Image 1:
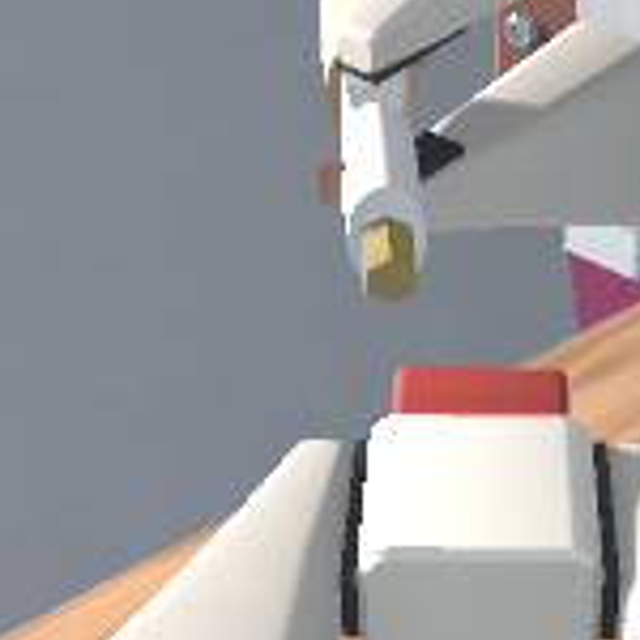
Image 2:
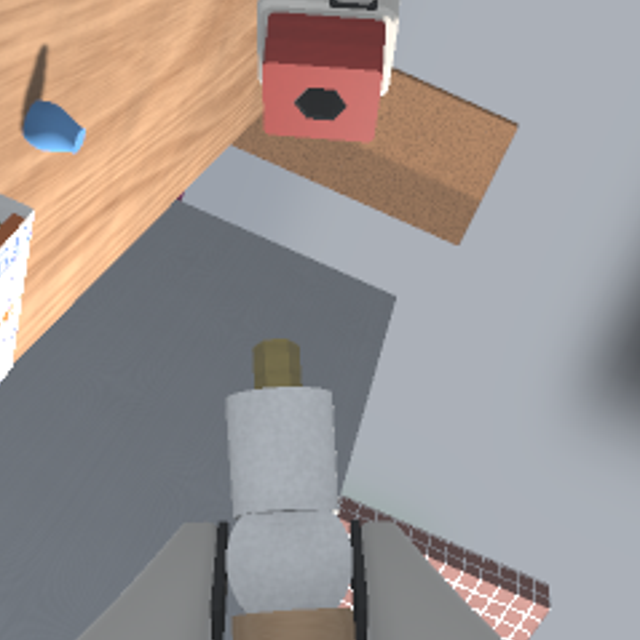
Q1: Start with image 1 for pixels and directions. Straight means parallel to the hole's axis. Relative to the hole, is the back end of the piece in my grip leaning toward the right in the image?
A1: No
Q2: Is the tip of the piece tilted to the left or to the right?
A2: The tip is tilted to the right.
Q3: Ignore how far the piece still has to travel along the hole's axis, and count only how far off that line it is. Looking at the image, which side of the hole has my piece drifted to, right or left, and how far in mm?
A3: Left, 8.8 mm
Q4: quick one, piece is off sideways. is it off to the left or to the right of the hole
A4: to the left
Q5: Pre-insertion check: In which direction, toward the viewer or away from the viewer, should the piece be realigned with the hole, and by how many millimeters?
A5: Toward the viewer, 3.6 mm
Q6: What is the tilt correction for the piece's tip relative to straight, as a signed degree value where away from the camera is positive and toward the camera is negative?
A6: -8°
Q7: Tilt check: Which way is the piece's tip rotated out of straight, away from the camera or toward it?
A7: The tip is rotated 8° away from the camera.
